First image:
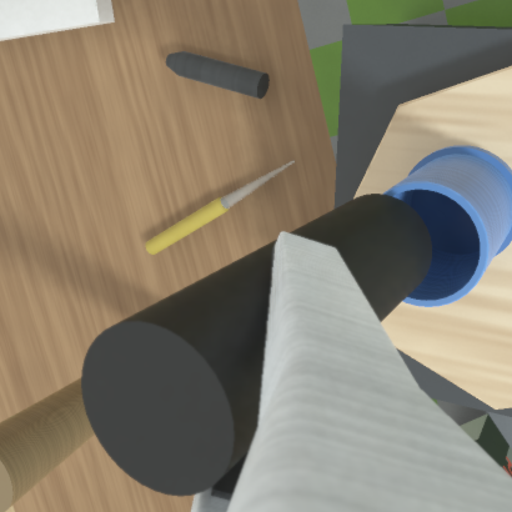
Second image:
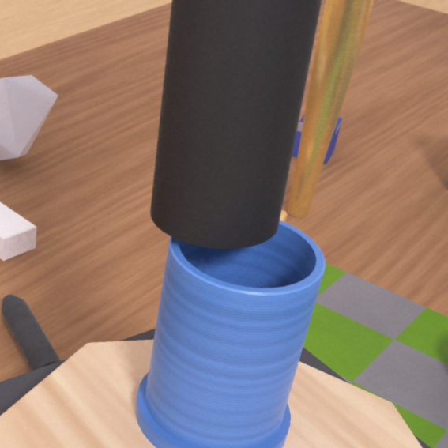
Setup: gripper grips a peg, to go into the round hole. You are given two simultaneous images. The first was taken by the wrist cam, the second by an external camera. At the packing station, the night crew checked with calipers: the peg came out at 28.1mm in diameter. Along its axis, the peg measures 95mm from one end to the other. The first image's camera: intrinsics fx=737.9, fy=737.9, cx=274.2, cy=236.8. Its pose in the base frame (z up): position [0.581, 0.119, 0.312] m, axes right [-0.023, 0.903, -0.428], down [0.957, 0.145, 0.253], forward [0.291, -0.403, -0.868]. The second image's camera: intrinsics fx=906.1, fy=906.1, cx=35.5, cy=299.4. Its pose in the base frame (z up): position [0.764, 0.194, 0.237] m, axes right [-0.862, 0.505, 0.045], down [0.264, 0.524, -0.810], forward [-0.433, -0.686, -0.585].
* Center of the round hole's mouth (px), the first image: (421, 245)
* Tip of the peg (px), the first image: (379, 246)
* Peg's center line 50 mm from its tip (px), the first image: (291, 310)
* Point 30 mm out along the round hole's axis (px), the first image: (386, 281)
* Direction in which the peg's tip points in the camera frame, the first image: [0.47, -0.24, 0.85]
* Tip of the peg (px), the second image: (213, 217)
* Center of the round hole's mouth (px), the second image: (246, 248)
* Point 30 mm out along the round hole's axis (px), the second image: (274, 120)
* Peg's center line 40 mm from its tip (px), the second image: (240, 37)
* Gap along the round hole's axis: 2.7 mm
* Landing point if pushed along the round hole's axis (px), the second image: (211, 227)
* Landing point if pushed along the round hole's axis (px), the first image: (382, 244)

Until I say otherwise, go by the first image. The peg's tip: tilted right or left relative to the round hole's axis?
Right

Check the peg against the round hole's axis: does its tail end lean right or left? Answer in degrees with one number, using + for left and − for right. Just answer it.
+2.8
